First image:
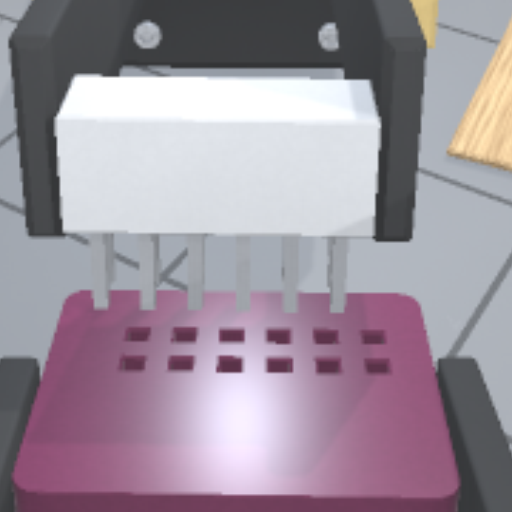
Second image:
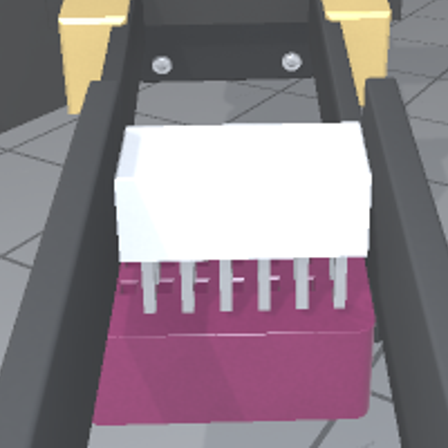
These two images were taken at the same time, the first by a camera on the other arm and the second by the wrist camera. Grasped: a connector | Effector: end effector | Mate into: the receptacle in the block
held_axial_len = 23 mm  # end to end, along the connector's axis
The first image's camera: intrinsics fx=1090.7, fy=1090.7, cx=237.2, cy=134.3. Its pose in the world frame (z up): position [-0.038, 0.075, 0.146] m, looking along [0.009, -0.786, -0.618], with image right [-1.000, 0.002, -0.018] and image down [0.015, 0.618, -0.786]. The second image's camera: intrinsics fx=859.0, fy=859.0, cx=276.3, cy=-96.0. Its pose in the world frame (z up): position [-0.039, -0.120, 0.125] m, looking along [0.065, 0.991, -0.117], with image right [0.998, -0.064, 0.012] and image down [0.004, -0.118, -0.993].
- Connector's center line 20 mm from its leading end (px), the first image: [219, 128]
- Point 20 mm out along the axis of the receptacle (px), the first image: [255, 181]
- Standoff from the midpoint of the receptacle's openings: 2.6 mm
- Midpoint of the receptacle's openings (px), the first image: [254, 349]
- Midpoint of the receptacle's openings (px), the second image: [218, 272]

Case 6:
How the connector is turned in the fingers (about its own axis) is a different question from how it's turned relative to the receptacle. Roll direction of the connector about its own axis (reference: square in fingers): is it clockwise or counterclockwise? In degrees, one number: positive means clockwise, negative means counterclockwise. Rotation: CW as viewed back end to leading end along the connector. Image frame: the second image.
0

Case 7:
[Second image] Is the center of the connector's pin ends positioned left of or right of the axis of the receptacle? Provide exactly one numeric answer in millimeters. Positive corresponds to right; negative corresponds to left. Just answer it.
3.8

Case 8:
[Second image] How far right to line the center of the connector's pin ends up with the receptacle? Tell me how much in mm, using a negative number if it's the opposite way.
-3.8
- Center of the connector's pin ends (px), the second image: [245, 291]
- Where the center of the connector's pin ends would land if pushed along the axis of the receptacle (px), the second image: [245, 306]
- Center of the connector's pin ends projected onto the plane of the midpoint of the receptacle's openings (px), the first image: [220, 314]
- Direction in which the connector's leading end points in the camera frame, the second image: [0.00, 0.94, 0.35]
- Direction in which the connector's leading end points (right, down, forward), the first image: [0.00, 0.91, 0.42]

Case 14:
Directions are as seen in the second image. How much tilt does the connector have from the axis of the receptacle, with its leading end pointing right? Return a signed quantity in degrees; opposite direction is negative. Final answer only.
0

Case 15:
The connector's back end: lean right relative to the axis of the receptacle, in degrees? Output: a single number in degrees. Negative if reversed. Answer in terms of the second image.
0
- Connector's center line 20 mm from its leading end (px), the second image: [243, 171]
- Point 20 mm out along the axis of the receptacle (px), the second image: [216, 157]
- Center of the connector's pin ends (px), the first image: [220, 294]

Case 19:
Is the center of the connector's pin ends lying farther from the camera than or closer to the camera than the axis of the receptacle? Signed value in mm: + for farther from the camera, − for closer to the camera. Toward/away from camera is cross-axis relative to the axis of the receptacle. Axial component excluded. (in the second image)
-6.6

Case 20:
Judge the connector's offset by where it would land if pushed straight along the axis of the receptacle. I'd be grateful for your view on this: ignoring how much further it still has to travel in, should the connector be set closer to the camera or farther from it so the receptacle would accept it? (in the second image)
farther

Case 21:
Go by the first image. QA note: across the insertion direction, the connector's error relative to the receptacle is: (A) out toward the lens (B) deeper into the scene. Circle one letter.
B

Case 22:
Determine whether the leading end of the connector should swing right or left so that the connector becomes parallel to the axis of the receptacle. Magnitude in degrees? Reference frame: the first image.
0 degrees

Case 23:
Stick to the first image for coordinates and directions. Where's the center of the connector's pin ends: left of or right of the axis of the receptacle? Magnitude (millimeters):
Left, 3.8 mm

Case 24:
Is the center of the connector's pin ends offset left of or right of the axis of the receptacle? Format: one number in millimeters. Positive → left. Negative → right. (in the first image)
3.8
